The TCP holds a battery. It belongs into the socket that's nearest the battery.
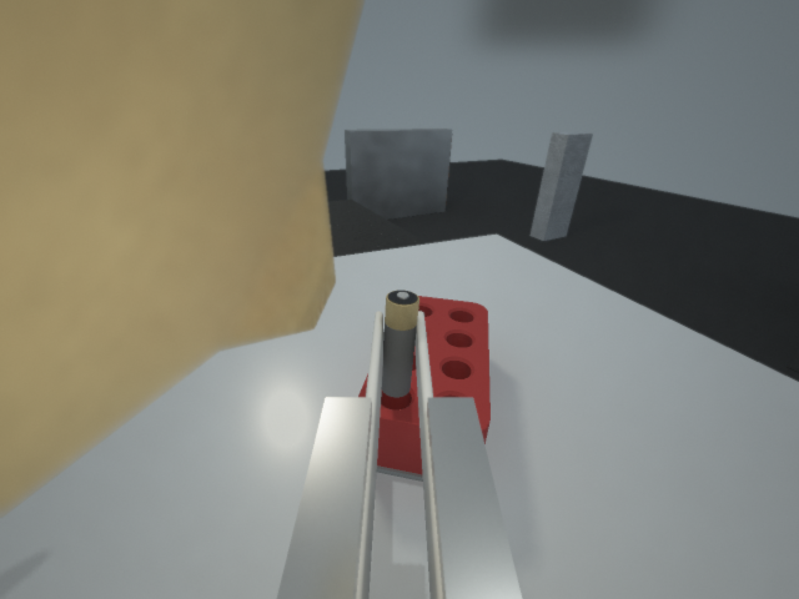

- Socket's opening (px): (395, 395)
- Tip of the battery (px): (395, 387)
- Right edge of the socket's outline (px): (411, 395)
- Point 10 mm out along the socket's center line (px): (396, 379)
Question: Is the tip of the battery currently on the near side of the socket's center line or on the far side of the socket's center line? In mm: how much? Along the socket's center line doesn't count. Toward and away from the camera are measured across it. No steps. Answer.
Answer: 0 mm
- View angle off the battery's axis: 48°
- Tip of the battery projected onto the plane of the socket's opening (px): (395, 395)
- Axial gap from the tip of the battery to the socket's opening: 5 mm
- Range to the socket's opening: 18.3 cm
